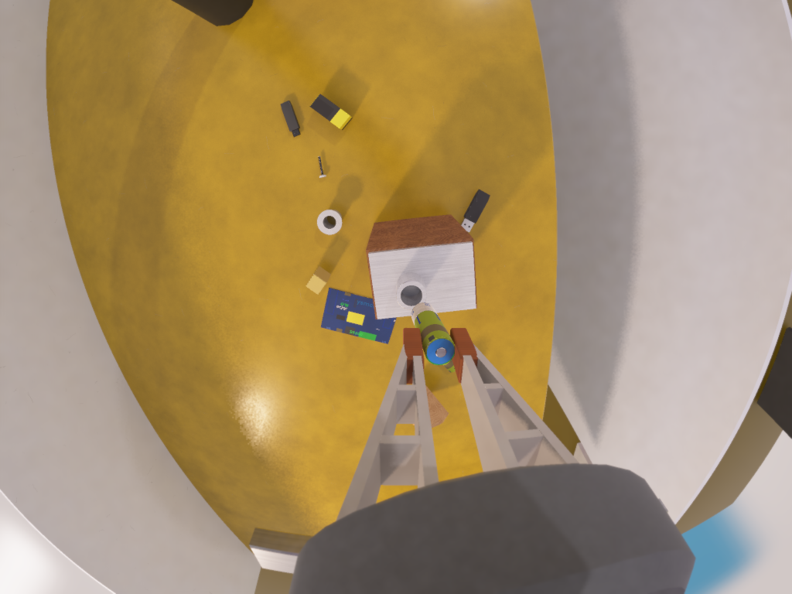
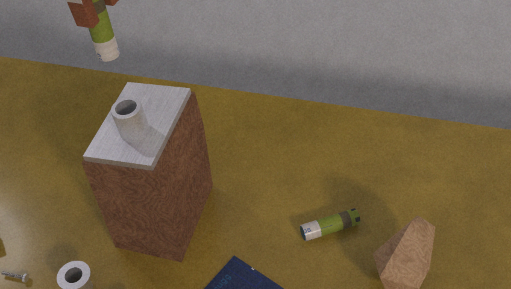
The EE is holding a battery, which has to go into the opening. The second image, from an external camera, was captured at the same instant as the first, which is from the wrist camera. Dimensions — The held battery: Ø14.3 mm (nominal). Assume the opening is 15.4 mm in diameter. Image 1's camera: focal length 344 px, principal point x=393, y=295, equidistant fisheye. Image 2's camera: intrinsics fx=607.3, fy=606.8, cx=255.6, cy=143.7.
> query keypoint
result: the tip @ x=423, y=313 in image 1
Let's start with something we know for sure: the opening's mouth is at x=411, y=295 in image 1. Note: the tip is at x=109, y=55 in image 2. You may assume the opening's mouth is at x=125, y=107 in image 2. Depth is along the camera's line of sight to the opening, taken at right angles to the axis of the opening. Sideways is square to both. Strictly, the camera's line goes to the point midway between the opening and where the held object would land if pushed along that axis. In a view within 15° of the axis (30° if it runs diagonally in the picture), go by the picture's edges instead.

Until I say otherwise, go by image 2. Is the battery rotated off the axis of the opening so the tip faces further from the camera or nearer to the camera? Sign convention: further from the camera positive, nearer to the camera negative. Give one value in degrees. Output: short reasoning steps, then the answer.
If it were straight, the battery would be seen about 55° from end-on
It's seen about 59° from end-on
Its tail end leans 59 - 55 = 4° further from the camera, so its tip points nearer to the camera
=> -4
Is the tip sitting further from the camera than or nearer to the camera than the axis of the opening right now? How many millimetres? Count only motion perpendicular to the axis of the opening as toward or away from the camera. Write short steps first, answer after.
Image 2: tip at x=109, y=55, opening at x=125, y=107
Image 1: tip at x=423, y=313, opening at x=411, y=295
Let g be the gap along the axis, d the offset away from image 2's camera, and s the offset to the right in image 2
s ≈ 1.9 mm
In image 2 it looks 35.1 mm out along the axis: 0.76 g + 0.64 d = 35.1
In image 1 it looks 11.2 mm out along the axis: 0.31 g - 0.58 d + 0.76 s = 11.2
Solving: g = 41.6 mm, d = 5.4 mm
=> further, 5.4 mm
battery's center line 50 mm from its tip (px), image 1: x=440, y=351
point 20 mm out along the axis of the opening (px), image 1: x=412, y=305
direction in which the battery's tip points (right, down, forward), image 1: [-0.08, -0.30, 0.95]
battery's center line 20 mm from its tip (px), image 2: x=100, y=29
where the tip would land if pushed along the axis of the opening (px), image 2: x=126, y=101
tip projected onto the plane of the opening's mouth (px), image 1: x=419, y=292
